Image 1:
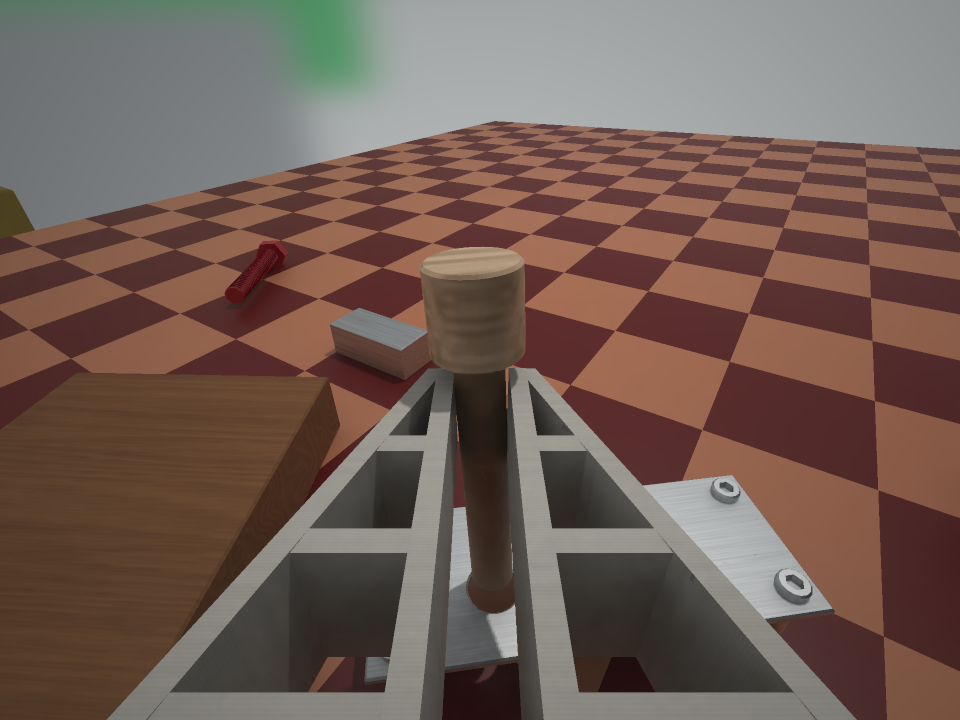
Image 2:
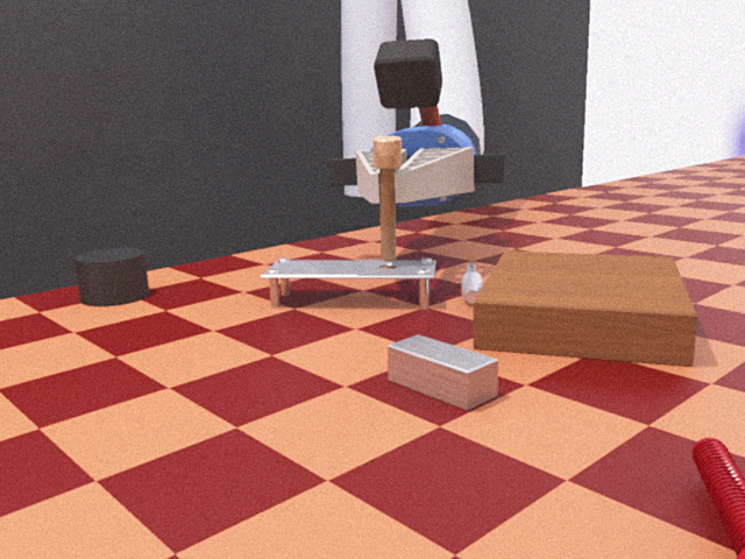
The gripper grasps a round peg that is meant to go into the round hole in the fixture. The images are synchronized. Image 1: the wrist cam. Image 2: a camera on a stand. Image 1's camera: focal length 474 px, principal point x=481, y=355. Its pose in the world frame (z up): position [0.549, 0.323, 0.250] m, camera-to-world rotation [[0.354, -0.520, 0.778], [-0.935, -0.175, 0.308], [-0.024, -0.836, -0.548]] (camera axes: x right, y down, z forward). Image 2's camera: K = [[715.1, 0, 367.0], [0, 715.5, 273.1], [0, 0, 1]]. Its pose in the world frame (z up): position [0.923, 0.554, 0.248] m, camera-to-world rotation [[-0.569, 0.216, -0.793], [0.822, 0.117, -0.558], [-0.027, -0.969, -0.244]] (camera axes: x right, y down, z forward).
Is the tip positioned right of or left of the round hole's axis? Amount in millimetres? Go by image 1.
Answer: 0 mm
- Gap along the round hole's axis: 4 mm
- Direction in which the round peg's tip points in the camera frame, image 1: [0.05, 0.89, 0.46]
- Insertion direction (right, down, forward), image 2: [0.03, 0.97, 0.24]
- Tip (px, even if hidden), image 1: x=492, y=576
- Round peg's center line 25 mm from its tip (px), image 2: x=387, y=215
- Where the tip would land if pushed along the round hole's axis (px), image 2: x=388, y=266
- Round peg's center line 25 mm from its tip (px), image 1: x=486, y=484

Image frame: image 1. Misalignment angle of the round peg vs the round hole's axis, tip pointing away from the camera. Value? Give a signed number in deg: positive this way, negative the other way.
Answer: -6

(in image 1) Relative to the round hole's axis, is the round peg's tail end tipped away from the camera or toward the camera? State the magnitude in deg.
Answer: 6 degrees away
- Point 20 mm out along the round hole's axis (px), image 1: x=492, y=525

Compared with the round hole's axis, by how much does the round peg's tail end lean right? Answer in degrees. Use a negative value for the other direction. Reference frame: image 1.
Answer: -2
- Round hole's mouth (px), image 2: x=388, y=266
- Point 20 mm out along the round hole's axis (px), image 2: x=387, y=230
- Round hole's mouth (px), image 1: x=493, y=586
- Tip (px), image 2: x=388, y=259
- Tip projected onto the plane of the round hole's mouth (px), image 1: x=492, y=586
